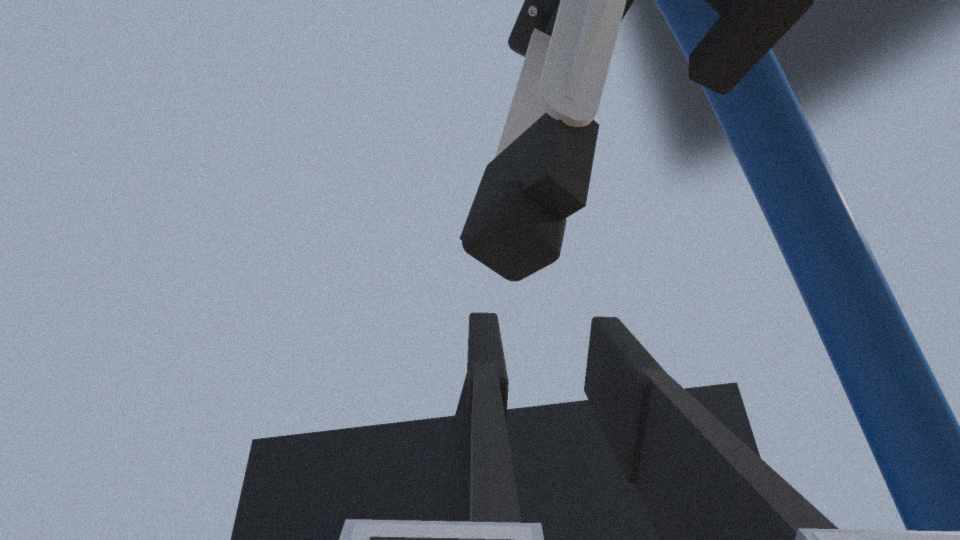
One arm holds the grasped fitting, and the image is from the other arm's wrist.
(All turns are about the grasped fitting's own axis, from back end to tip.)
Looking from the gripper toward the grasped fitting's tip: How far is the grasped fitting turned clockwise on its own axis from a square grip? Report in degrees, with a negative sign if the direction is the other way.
-16.7
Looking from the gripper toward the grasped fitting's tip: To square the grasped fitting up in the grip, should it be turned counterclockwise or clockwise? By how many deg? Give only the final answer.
16.7° clockwise
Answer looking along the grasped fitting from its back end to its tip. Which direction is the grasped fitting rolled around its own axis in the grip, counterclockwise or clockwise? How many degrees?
16.7° counterclockwise
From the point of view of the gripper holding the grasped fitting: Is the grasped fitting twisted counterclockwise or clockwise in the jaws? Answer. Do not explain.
Counterclockwise
